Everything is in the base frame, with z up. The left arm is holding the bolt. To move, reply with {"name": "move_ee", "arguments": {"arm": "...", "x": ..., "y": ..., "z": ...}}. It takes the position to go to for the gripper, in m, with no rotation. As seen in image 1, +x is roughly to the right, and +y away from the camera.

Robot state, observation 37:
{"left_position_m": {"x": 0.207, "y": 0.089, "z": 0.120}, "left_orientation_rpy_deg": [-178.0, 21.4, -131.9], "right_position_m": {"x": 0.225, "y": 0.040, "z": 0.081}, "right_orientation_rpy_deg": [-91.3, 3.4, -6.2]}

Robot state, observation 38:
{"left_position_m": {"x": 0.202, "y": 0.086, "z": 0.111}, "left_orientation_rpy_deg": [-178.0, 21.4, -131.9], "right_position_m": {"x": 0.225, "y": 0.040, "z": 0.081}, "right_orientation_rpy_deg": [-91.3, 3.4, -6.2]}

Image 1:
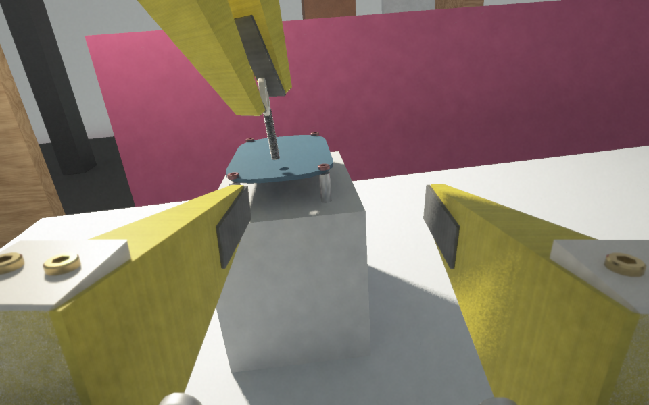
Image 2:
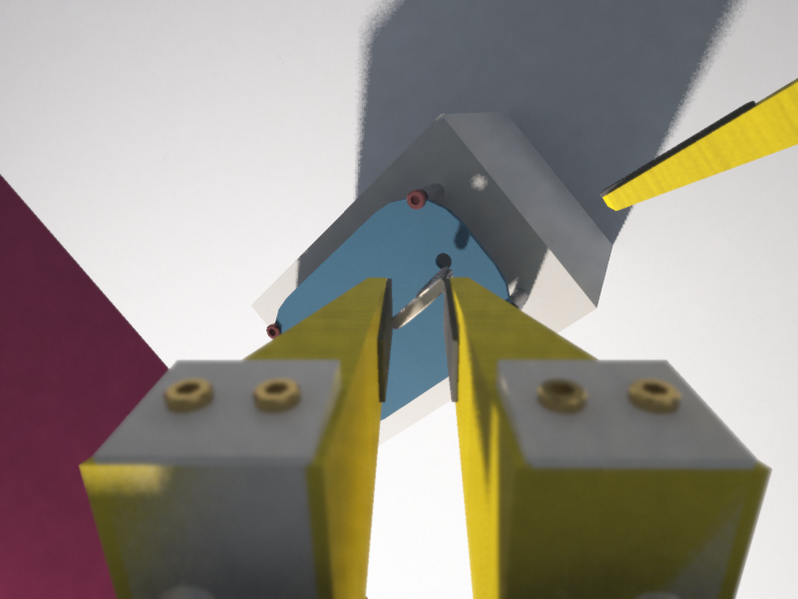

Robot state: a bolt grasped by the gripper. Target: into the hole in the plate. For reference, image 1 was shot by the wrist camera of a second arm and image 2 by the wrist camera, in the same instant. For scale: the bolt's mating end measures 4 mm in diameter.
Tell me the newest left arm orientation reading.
[-178.0, 21.4, -131.9]
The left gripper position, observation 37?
{"x": 0.207, "y": 0.089, "z": 0.120}
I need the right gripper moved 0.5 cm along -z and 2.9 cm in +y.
{"name": "move_ee", "arguments": {"arm": "right", "x": 0.225, "y": 0.069, "z": 0.076}}
